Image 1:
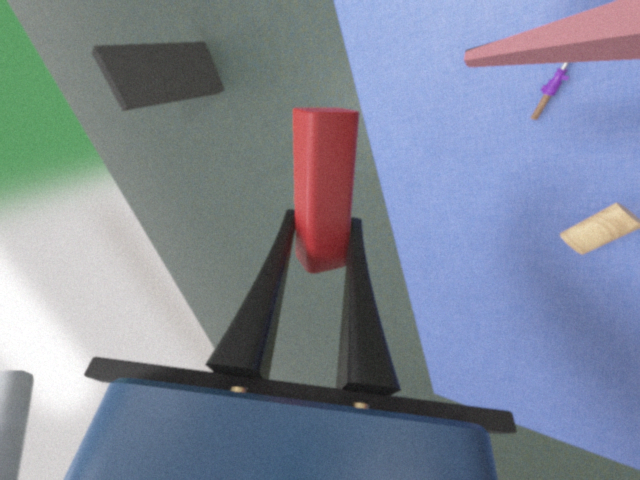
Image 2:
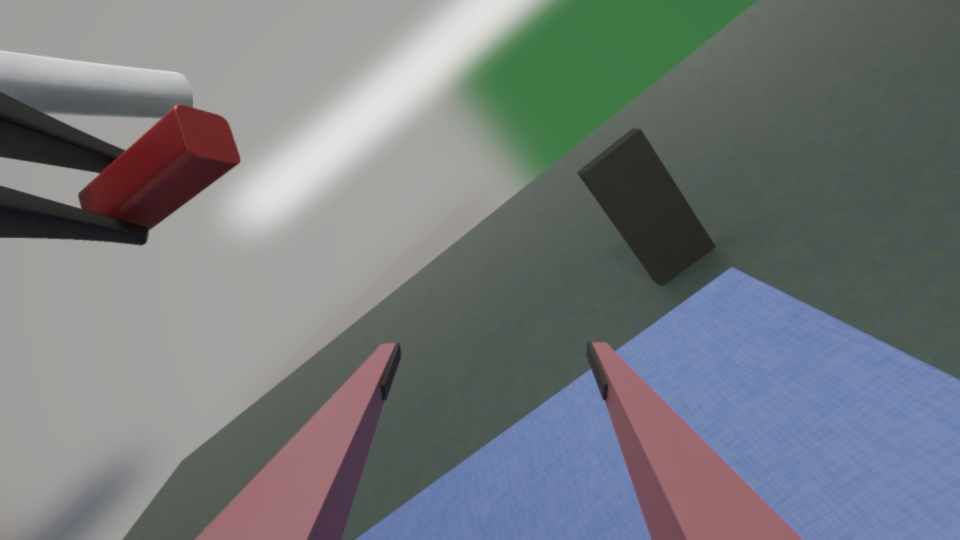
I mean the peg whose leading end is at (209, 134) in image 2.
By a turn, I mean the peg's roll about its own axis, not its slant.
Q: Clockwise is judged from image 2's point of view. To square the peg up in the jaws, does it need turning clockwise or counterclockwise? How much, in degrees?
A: Clockwise, 26.8 deg
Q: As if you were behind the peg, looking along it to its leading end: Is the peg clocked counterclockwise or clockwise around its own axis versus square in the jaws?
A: Clockwise
